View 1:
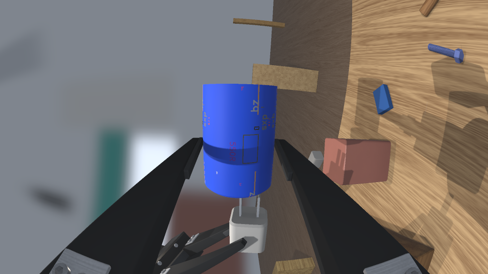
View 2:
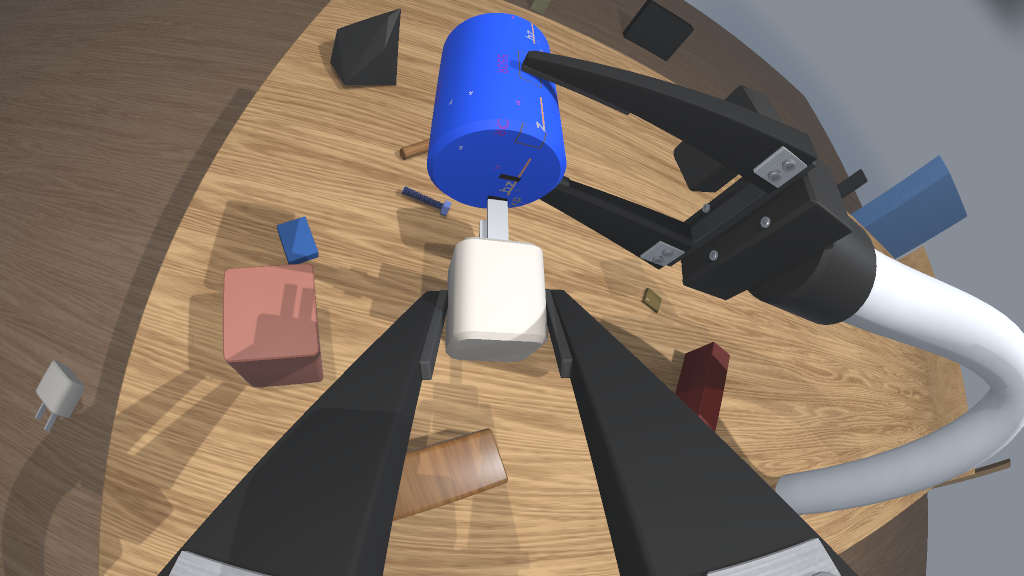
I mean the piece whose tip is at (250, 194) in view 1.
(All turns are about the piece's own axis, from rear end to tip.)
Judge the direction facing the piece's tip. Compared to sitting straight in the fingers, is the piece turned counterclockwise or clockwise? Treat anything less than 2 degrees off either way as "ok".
counterclockwise

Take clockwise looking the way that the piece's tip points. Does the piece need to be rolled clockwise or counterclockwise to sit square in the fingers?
counterclockwise

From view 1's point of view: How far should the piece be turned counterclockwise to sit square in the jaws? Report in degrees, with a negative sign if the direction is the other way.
-13
